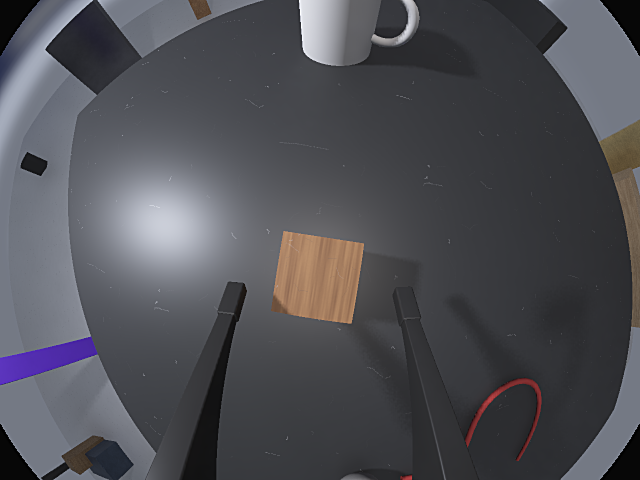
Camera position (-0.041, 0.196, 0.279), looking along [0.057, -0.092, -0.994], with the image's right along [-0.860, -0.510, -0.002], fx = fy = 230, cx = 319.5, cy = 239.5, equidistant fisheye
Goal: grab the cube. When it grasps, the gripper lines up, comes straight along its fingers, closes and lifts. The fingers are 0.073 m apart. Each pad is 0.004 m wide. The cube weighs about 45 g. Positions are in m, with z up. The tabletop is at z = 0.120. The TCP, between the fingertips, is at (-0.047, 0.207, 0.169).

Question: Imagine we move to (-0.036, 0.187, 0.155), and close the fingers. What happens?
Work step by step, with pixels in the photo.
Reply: Open fingertips: (255, 245) and (387, 248)
Their height above the table: 0.035 m
Way in: clear.
The fingers overlap it by 0.012 m from their tips.
Width at the pads: 0.043 m
Once gripped, the pads press on it about 10° from head-on.
Weight: about 45 g
Center of mass: (317, 276)
The pads can hold that.
Answer: It's held firmly, and lifts cleanly.

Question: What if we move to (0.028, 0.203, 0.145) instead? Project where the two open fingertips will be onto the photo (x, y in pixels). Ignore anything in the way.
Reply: (176, 218) and (276, 218)

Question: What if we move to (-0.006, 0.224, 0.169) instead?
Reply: (174, 271) and (304, 280)

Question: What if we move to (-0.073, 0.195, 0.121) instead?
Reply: (307, 285) and (409, 286)

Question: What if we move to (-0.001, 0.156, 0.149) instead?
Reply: (240, 174) and (357, 175)

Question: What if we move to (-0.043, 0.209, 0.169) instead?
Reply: (238, 286) and (385, 291)

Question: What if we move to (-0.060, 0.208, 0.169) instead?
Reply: (267, 303) and (412, 305)
